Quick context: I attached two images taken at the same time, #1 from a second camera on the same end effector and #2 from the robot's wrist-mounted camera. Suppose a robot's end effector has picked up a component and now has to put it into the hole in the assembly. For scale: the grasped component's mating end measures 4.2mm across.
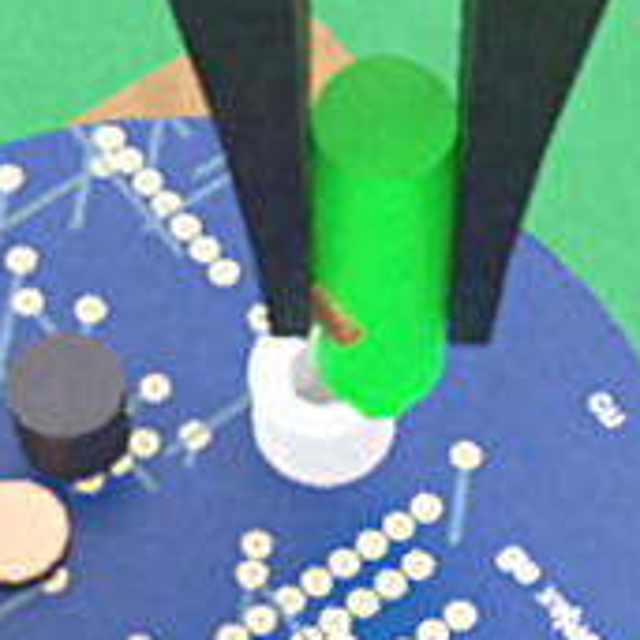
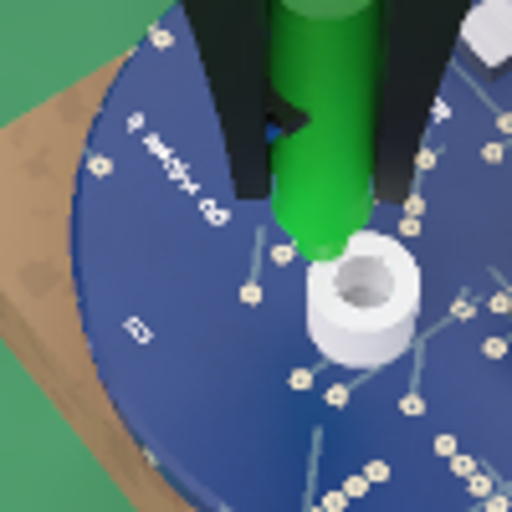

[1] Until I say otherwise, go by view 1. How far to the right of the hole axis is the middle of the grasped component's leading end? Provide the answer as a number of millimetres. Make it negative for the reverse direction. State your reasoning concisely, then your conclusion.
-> Leading end at (377, 391), hole at (323, 372)
Gap along the axis ≈ 1.8 mm
Pushed straight in, it lands at (377, 407)
Its miss has a component of 53.9 px to the right
Scale that way ≈ 16.33 px/mm
Offset = 53.9 / 16.33 = 3.3 mm
Answer: +3.3
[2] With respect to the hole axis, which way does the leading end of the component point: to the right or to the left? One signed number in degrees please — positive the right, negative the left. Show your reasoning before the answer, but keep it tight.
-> Leading end at (377, 391)
20 mm back along its center line: (382, 215)
If it were straight, that would be at (381, 191)
The difference has a component of 1.0 px to the right
At about 19.13 px/mm, that's 1.0 / 19.13 = 0.1 mm
Its tail end leans asin(0.1 / 20) = 0° that way
Answer: 0
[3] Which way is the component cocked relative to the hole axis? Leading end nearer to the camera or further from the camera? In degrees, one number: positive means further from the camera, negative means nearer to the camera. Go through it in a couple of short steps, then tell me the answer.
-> If it were straight, the component would be seen about 31° from end-on
It's seen about 27° from end-on
Its tail end leans 31 - 27 = 4° nearer to the camera, so its leading end points further from the camera
Answer: +4
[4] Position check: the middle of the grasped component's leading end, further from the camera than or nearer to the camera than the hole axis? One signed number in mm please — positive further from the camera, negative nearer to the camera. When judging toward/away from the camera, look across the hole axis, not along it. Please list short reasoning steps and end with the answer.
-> View 1: leading end at (377, 391), hole at (323, 372)
View 2: leading end at (321, 241), hole at (363, 281)
Let g be the gap along the axis, d the offset away from view 1's camera, and s the offset to the right in view 1
s ≈ 3.3 mm
In view 1 it looks -1.2 mm out along the axis: 0.52 g + 0.85 d - 0.02 s = -1.2
In view 2 it looks 2.8 mm out along the axis: 0.5 g - 0.87 d - 0.06 s = 2.8
Solving: g = 1.8 mm, d = -2.4 mm
Answer: -2.4
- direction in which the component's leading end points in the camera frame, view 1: [-0.03, 0.26, 0.96]
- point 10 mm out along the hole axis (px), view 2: (368, 212)
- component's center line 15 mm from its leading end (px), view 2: (323, 117)
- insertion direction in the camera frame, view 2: [-0.03, 0.33, 0.94]
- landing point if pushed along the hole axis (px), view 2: (321, 254)
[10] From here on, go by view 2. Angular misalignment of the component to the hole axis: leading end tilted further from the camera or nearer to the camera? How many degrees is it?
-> 4 degrees nearer
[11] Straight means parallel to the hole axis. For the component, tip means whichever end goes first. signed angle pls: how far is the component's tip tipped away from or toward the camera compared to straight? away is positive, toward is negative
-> -4°
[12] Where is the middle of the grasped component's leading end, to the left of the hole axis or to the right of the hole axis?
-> left
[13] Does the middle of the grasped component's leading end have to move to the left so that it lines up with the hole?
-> no
